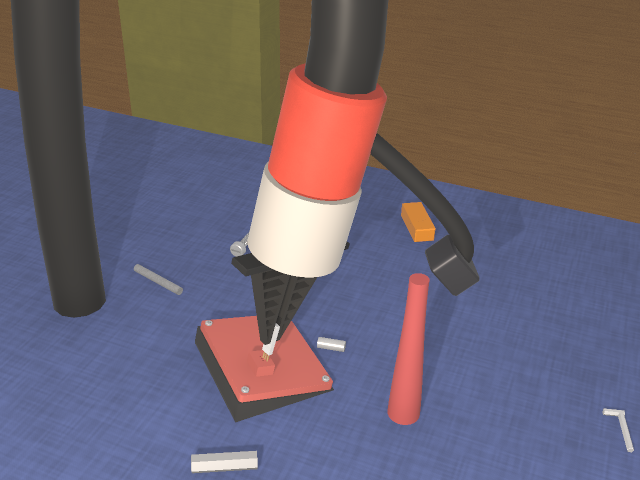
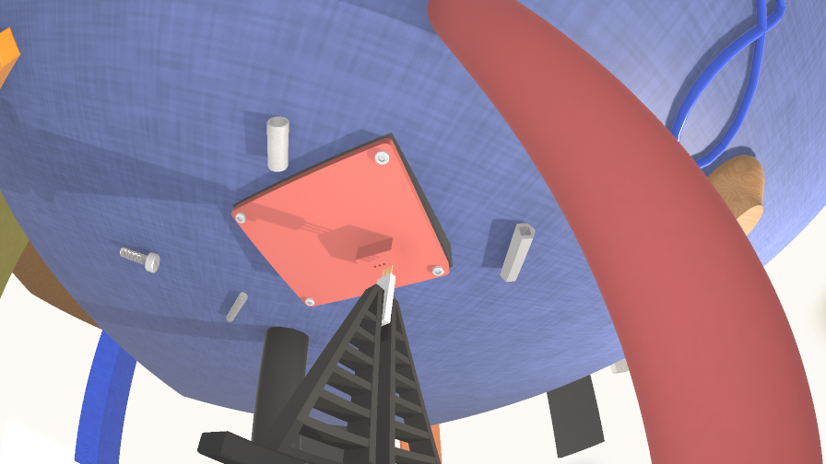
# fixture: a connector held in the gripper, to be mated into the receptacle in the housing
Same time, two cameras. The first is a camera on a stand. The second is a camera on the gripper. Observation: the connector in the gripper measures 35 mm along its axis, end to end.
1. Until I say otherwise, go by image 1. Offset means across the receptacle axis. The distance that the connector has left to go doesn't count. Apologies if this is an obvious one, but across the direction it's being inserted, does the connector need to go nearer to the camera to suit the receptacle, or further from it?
further

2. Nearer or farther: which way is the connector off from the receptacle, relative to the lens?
Nearer

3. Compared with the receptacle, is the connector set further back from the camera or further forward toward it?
Further forward

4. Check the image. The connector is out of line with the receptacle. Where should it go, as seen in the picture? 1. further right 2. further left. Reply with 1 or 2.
2

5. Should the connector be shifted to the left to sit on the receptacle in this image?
Yes
